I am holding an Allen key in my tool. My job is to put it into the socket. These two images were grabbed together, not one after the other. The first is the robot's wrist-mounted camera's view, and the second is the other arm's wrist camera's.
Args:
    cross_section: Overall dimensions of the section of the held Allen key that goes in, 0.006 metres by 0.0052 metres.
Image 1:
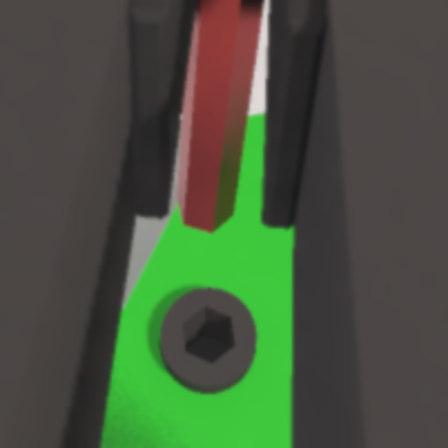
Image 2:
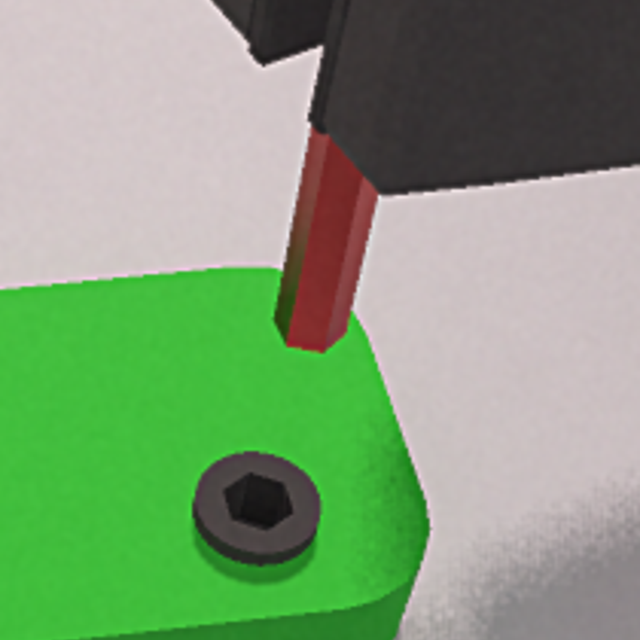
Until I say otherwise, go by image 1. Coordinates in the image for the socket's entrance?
(208, 334)

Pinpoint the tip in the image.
(204, 209)

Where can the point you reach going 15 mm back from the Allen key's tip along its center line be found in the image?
(215, 112)

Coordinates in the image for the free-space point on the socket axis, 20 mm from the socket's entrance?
(214, 240)

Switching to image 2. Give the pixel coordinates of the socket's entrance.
(258, 501)

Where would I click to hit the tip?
(308, 330)

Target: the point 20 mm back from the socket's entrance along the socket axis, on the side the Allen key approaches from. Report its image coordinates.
(292, 360)

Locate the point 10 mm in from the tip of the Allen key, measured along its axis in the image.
(327, 243)

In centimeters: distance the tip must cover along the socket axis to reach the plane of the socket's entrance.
2.5 cm

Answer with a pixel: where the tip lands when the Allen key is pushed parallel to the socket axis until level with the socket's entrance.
(263, 511)

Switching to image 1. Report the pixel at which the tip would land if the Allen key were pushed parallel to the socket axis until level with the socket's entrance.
(198, 332)

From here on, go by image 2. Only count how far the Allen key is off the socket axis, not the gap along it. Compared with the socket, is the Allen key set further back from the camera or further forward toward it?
Further forward

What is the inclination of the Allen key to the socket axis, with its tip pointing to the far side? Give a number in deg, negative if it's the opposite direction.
-1

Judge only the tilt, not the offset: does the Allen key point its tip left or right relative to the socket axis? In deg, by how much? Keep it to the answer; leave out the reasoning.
1 deg right

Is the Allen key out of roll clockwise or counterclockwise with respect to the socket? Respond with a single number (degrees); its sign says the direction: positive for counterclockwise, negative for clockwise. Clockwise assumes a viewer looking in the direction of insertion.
7

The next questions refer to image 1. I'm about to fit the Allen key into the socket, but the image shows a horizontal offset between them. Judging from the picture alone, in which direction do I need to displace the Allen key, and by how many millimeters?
Right, 1 mm.

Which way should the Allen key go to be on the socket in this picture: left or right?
right

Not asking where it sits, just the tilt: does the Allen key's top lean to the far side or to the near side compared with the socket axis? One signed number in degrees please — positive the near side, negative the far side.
0
